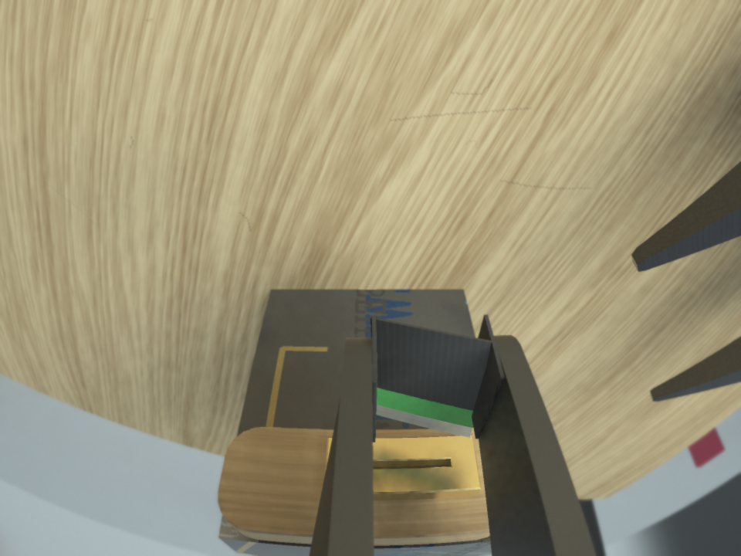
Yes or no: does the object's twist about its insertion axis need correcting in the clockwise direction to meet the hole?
No
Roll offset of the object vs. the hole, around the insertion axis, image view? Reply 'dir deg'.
cw 21
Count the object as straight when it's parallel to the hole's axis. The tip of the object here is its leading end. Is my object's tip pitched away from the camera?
No.
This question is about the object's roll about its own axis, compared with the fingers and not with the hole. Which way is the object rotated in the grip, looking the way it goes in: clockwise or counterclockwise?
clockwise
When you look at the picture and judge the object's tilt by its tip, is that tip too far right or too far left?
The tip is too far right.
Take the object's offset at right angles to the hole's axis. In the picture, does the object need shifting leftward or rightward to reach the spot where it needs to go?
It needs shifting leftward.
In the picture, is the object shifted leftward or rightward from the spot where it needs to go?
It's shifted rightward.
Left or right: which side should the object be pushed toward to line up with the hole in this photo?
left
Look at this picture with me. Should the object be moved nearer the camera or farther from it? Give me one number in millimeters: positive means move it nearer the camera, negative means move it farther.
+5.8 mm
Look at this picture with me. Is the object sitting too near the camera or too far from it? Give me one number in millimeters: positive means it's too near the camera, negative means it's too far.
-5.8 mm
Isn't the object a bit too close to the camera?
No
